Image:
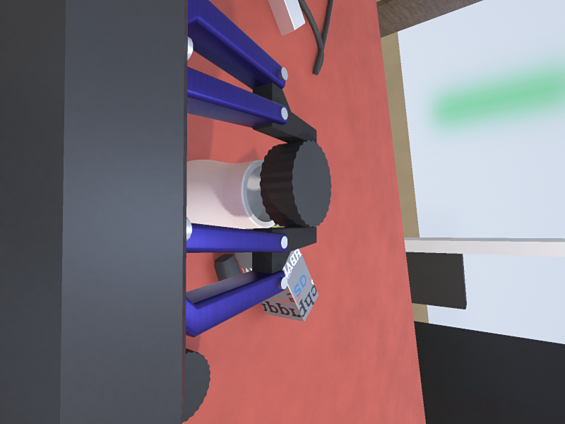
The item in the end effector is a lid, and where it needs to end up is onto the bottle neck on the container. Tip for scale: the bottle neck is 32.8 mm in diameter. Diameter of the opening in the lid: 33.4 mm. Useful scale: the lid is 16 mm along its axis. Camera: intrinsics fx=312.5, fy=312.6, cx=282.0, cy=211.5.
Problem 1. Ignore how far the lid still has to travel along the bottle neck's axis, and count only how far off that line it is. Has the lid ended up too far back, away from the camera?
Yes
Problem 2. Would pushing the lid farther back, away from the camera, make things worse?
Yes
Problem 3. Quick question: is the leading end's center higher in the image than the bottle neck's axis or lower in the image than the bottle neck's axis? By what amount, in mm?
3 mm higher
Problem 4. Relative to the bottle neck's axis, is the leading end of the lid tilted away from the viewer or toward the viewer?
toward
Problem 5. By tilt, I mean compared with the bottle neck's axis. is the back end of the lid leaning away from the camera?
yes
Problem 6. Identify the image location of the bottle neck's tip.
(265, 194)
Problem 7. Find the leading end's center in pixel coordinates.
(283, 185)
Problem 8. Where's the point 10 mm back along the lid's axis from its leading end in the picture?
(302, 184)
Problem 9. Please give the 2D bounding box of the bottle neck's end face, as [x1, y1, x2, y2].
[243, 161, 284, 226]
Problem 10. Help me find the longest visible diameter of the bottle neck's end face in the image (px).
66
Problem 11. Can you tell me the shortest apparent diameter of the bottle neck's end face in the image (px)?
41
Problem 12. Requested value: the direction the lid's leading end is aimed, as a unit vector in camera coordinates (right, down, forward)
[-0.85, 0.01, 0.53]
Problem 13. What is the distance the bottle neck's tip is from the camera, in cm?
15.0 cm
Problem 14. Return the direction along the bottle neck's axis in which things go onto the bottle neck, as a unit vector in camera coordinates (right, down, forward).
[-0.81, 0.04, 0.58]
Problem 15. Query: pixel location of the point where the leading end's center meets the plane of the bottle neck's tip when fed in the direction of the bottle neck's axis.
(268, 187)
